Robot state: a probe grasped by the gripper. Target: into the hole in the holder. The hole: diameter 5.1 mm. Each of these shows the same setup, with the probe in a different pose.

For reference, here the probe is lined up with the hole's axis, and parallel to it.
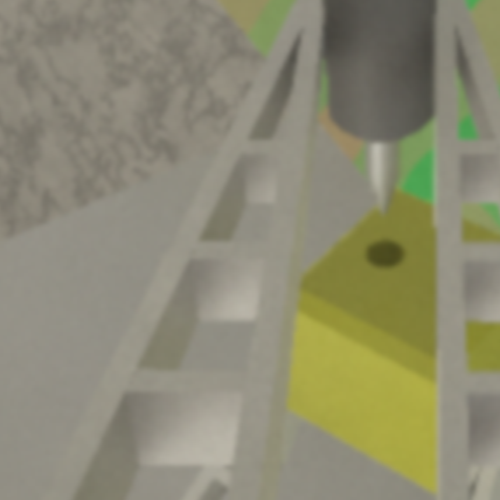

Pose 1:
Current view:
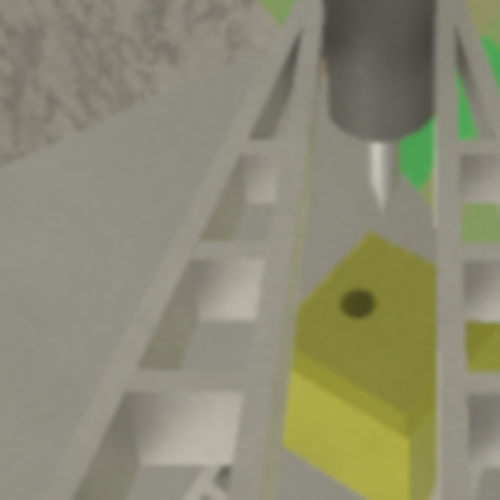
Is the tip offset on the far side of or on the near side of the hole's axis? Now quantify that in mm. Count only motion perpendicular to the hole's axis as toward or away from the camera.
3.6 mm to the near side

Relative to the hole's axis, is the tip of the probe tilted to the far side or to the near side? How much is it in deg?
5° to the near side

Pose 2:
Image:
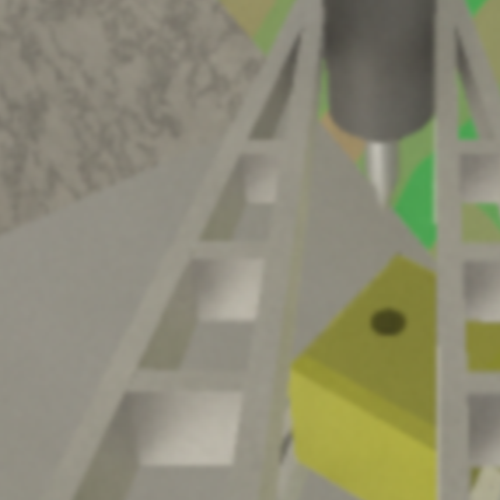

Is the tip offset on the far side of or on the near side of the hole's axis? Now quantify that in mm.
3.4 mm to the near side

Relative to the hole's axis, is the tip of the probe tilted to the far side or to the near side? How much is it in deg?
0°

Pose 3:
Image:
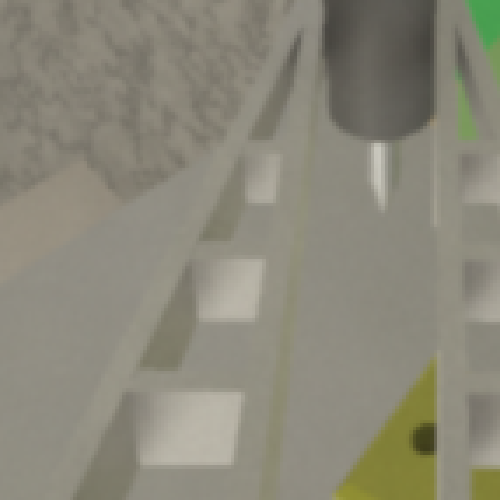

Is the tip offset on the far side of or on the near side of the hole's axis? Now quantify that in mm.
7.5 mm to the far side

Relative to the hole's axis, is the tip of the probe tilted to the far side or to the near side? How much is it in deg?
5° to the near side
